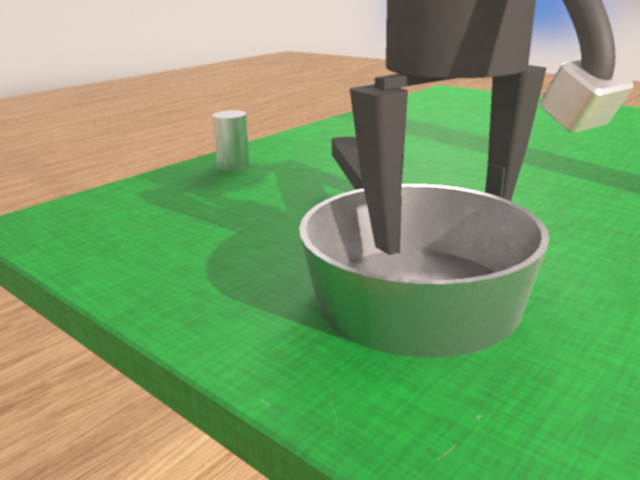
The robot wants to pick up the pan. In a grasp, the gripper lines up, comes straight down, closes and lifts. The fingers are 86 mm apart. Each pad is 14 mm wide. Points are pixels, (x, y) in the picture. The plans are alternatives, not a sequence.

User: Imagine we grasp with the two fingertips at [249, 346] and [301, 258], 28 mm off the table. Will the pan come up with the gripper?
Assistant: No

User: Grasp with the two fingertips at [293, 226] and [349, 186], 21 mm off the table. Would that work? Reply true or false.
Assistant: false
